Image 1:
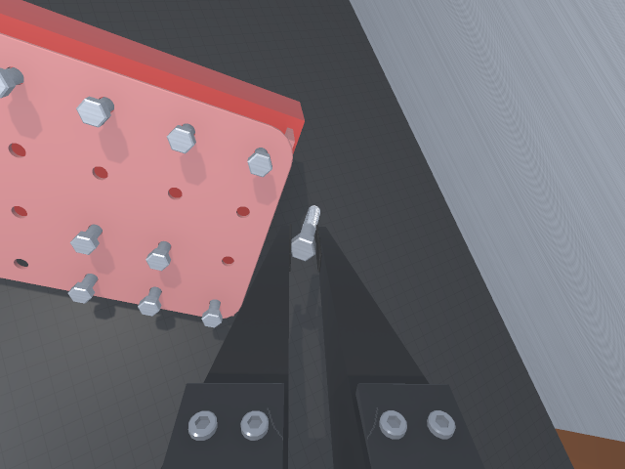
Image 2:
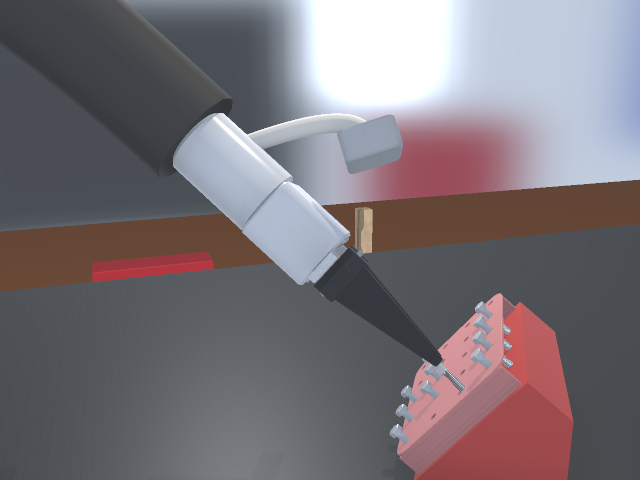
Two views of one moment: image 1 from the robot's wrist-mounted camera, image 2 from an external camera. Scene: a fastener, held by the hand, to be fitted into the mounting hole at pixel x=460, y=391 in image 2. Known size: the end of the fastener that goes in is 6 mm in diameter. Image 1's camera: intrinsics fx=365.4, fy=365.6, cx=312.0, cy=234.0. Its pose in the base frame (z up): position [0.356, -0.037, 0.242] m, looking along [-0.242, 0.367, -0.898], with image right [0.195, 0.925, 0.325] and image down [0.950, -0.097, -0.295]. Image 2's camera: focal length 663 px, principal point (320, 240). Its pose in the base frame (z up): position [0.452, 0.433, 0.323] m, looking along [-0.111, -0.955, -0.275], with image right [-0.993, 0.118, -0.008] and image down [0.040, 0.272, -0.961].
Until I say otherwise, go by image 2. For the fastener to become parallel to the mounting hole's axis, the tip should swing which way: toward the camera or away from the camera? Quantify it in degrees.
away, 13°
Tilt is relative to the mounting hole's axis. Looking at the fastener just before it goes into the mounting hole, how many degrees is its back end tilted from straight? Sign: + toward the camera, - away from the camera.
-13°
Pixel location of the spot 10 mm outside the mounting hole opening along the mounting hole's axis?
(450, 383)
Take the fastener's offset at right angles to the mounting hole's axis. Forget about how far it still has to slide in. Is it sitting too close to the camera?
Yes
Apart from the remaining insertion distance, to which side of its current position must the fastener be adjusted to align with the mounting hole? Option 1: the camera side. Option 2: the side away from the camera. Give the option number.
2
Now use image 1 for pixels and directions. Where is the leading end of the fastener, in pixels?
(314, 211)
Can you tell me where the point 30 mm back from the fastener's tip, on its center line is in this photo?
(304, 242)
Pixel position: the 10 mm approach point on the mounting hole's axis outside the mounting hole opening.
(241, 222)
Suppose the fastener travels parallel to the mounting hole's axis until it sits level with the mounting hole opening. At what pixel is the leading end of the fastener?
(312, 202)
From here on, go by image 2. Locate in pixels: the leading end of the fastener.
(463, 390)
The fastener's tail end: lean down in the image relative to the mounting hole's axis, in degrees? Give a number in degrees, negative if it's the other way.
-4
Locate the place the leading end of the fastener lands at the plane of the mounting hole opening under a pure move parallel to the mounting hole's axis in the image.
(473, 398)
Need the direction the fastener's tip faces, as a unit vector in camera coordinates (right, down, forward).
[0.70, 0.68, -0.23]
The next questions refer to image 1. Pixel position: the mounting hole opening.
(243, 212)
